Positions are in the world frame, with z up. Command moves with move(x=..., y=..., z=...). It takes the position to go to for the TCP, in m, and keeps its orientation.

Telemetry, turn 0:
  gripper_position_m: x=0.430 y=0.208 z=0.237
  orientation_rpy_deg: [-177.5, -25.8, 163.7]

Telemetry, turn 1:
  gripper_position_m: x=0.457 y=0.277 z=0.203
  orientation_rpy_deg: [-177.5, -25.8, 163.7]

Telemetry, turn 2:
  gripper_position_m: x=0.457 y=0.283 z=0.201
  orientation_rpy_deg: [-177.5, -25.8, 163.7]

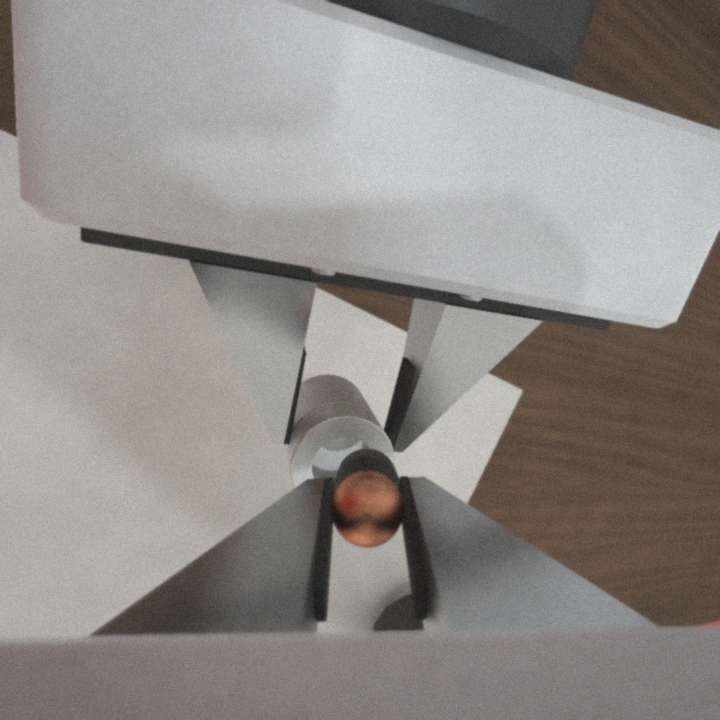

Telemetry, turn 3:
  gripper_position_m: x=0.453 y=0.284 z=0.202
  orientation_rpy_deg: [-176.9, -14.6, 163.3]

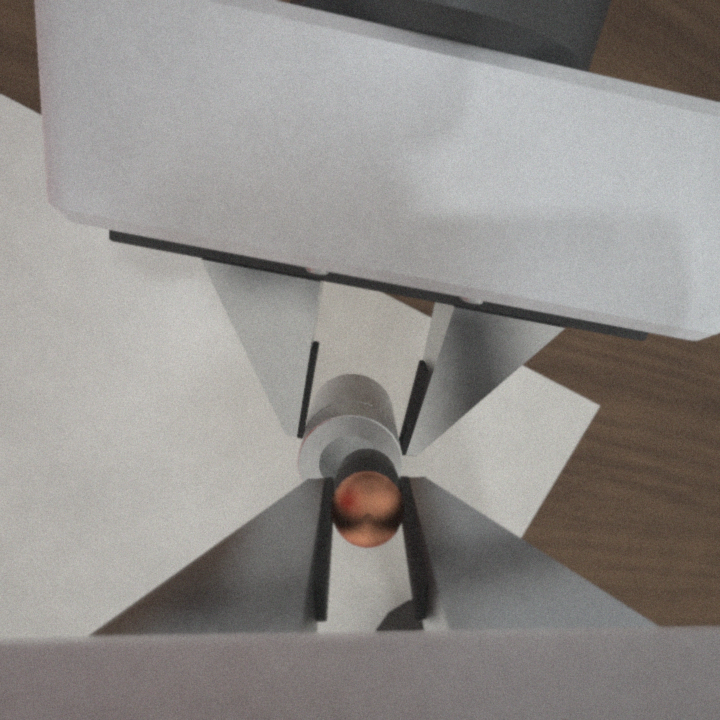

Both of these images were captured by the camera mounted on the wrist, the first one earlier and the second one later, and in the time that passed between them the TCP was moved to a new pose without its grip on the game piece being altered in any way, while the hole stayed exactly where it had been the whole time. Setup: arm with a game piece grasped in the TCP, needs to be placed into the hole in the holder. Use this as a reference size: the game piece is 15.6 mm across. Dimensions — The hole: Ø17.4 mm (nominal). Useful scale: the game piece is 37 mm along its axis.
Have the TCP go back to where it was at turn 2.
move(x=0.457, y=0.283, z=0.201)
